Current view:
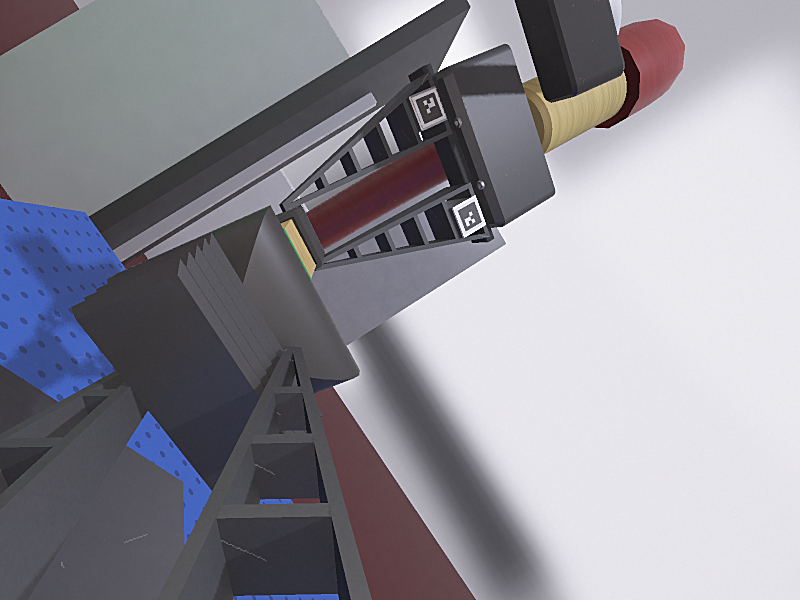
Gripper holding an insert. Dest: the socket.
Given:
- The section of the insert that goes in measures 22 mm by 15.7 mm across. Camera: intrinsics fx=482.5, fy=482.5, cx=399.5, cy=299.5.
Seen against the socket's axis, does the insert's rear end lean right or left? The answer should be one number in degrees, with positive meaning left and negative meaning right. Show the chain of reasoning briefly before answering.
Tip at (287, 249)
50 mm back along its center line: (258, 297)
If it were straight, that would be at (269, 278)
The difference has a component of 12.8 px left
At about 3.17 px/mm, that's 12.8 / 3.17 = 4.0 mm
Its rear end leans asin(4.0 / 50) = 5° that way, so its tip points right
Final answer: 5

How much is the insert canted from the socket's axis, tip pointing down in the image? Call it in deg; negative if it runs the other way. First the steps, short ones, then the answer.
Tip at (287, 249)
50 mm back along its center line: (258, 297)
If it were straight, that would be at (269, 278)
The difference has a component of 20.0 px down in the image
At about 3.0 px/mm, that's 20.0 / 3.0 = 6.7 mm
Its rear end leans asin(6.7 / 50) = 8° that way, so its tip points up in the image
Final answer: -8

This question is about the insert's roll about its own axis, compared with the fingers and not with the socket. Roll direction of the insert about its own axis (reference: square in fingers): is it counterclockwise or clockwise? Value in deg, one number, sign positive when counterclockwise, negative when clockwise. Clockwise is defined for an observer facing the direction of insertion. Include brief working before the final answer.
Across its tip, its midline runs from (275, 226) to (299, 270)
Square in the fingers, that would run from (285, 224) to (290, 272)
So it's rolled about 23° counterclockwise
Final answer: 23

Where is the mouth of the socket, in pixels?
(288, 248)

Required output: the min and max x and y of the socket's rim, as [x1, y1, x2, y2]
[258, 216, 317, 278]

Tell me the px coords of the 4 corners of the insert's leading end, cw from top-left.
(259, 233), (291, 219), (315, 264), (283, 277)

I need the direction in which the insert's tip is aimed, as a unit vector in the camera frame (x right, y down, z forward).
[-0.02, -0.41, 0.91]

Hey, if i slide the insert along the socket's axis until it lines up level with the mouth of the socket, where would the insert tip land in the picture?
(288, 248)

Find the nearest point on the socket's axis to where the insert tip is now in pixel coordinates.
(287, 249)
